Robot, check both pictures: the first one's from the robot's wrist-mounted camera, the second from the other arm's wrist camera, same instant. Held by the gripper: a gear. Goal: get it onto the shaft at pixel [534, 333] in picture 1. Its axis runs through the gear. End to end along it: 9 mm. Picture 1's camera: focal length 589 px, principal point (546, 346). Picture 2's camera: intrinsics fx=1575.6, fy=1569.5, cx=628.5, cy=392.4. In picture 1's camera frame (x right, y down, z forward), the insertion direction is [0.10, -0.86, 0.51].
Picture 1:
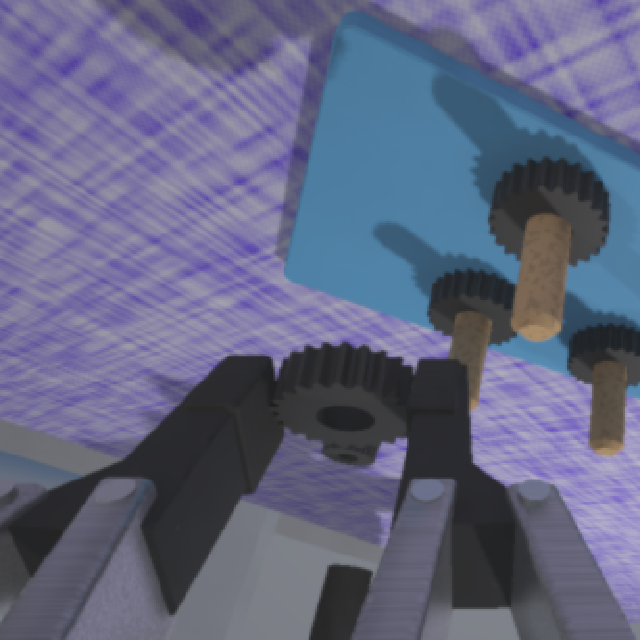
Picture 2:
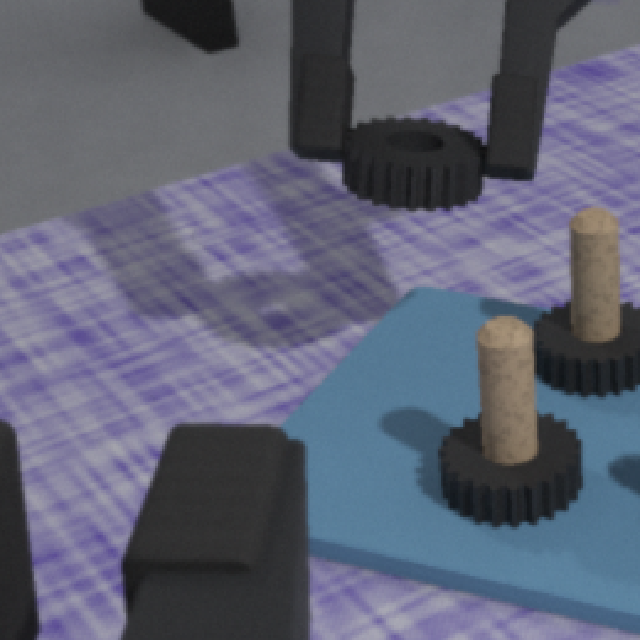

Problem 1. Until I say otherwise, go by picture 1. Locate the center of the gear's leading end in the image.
(352, 379)
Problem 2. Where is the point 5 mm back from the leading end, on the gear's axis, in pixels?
(348, 400)
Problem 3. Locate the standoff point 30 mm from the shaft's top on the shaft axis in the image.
(517, 468)
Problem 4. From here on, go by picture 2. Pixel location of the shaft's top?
(594, 214)
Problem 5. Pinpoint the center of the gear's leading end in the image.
(412, 184)
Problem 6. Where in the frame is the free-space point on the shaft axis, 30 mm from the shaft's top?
(592, 84)
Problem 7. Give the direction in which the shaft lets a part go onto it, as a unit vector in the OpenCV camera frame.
[0.00, 0.83, 0.55]
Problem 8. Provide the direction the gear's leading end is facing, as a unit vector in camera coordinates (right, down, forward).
[-0.12, 0.86, 0.49]
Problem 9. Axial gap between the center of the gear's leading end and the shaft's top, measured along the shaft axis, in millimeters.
12.3 mm
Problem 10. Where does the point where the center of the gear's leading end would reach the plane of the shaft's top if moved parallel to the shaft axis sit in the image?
(417, 236)
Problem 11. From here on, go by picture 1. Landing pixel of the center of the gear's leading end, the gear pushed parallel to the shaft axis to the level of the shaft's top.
(366, 330)
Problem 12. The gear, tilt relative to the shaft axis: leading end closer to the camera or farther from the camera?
farther
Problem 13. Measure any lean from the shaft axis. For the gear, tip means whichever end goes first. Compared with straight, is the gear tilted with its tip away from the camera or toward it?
It's tilted with its tip away from the camera.
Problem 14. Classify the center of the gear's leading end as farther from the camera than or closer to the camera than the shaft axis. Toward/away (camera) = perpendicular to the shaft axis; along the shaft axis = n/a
farther
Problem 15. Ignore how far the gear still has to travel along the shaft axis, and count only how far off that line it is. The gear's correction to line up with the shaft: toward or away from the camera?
Toward
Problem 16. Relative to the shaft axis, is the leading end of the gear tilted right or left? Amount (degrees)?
left, 6.8°
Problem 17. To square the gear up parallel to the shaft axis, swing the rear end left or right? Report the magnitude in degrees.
left, 6.8°
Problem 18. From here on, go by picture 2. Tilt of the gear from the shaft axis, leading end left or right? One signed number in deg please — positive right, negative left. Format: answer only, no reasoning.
-7.6
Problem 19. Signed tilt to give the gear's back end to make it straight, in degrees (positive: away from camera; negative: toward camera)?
-3.5°
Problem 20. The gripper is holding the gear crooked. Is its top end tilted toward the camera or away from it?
away
